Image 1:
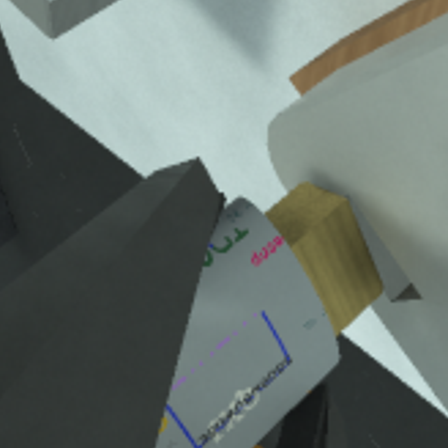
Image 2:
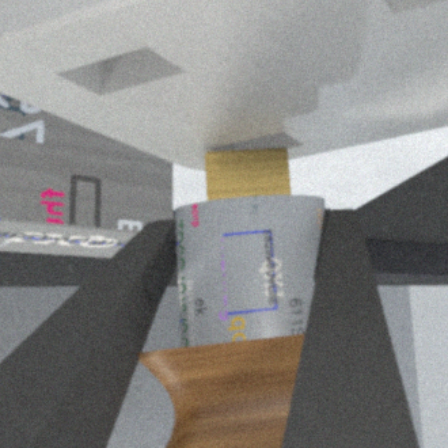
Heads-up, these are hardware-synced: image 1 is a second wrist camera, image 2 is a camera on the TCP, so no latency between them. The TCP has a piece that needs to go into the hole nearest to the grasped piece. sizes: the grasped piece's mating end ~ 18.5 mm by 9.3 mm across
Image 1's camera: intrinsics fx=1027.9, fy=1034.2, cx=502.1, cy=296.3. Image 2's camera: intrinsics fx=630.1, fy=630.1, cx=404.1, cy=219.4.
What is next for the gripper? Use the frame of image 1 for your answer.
Tilt the piece's rear end 2.0 degrees closer to the camera, pivoting on its tip. Turn it 28.7 degrees counterclockwise, as seen from its rear end. Shift the piece 4.0 mm down in the image and 0.7 mm closer to the camera. Then slide it straight in.

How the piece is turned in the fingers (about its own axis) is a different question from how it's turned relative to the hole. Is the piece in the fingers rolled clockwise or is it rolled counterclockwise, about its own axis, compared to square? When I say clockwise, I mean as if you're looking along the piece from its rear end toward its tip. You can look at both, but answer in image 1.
clockwise
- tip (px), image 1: (346, 235)
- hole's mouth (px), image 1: (370, 250)
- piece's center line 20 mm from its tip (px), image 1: (248, 324)
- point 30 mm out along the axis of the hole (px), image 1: (219, 385)
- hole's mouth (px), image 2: (257, 146)
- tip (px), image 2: (248, 155)
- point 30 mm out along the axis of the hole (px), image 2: (261, 274)
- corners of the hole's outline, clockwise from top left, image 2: (210, 148), (282, 131), (304, 145), (234, 160)
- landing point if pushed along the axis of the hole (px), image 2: (247, 151)
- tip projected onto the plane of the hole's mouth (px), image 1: (351, 231)

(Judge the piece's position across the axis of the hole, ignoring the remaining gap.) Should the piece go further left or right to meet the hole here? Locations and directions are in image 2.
right

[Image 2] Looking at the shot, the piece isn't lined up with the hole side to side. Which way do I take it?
Right

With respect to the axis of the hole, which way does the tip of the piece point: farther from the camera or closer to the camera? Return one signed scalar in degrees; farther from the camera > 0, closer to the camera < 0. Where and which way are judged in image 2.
-0.7

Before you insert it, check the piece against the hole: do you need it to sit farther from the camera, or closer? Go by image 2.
Closer

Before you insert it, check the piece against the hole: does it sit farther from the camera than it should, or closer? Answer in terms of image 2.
Farther
